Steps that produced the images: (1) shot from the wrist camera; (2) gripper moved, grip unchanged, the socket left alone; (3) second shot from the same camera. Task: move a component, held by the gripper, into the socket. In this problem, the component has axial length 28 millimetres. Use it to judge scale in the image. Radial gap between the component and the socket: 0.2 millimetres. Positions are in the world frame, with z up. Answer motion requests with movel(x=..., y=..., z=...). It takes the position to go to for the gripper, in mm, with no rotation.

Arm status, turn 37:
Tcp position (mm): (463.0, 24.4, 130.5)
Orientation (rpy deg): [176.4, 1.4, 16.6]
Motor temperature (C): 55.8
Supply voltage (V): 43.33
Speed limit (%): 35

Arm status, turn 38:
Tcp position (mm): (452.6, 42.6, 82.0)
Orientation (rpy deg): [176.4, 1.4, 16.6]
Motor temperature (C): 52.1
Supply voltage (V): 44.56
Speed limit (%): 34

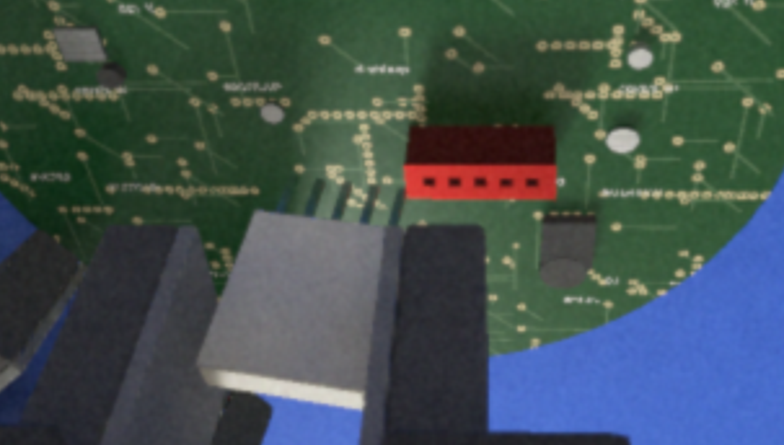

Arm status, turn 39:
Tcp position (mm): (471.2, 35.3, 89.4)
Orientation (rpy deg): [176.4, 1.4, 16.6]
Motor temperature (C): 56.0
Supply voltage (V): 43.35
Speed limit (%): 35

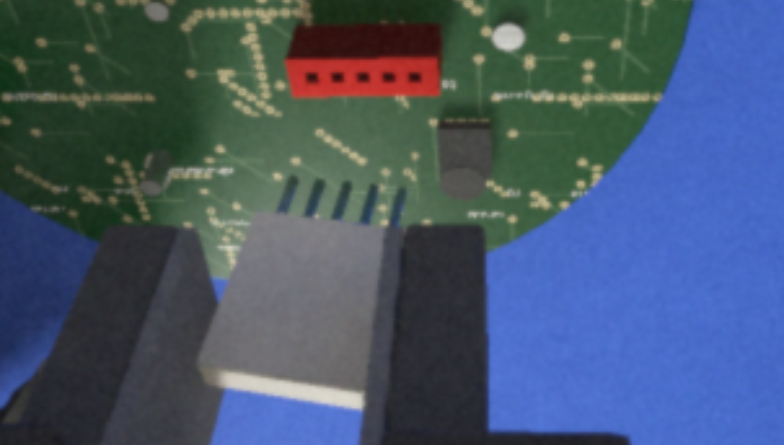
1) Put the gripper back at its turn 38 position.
movel(x=452.6, y=42.6, z=82.0)
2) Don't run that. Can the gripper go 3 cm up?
movel(x=471.2, y=35.3, z=119.4)
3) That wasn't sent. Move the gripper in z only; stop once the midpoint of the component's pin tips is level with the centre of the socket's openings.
movel(x=471.2, y=35.3, z=72.5)
